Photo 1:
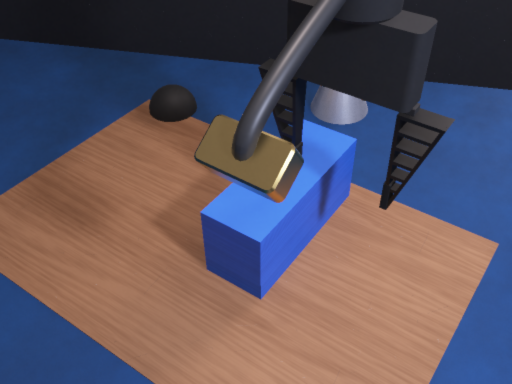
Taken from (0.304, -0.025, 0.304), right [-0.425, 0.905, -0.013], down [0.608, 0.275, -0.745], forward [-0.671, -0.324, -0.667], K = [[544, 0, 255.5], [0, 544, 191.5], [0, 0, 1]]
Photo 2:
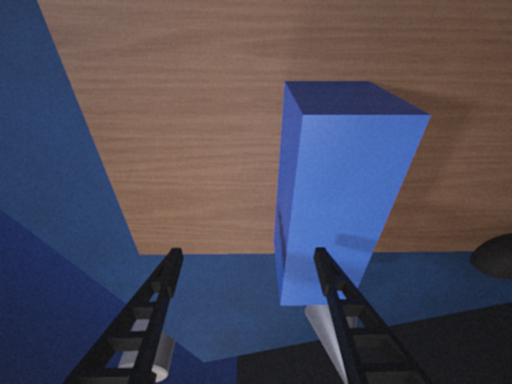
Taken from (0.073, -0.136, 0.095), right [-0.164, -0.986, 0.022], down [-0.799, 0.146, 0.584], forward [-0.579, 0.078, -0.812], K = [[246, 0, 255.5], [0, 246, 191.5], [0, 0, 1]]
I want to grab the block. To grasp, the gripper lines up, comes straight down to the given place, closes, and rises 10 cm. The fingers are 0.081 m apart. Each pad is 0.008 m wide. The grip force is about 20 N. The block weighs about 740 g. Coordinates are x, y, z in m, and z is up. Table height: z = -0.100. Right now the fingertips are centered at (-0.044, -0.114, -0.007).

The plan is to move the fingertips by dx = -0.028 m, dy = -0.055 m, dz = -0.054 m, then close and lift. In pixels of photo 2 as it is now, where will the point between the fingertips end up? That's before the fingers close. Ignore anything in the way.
(319, 216)

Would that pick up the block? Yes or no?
Yes
